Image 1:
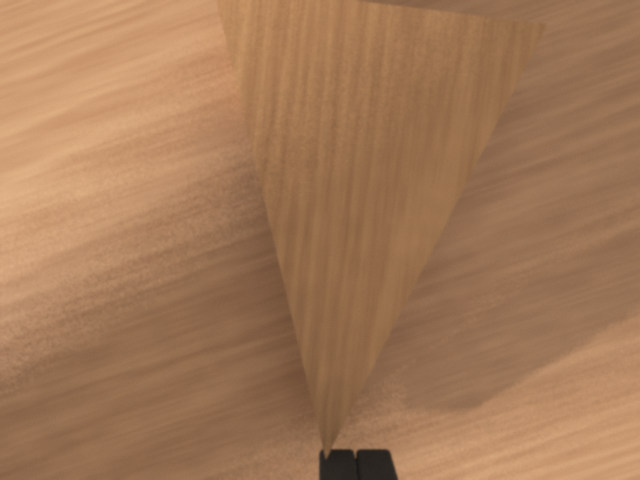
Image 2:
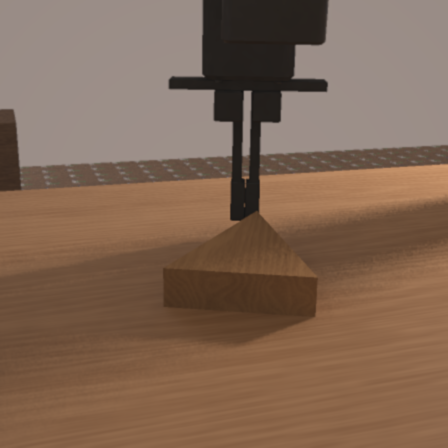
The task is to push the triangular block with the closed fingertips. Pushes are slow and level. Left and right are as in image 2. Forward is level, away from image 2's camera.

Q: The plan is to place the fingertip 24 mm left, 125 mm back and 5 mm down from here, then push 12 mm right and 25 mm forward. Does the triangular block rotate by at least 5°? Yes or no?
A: No
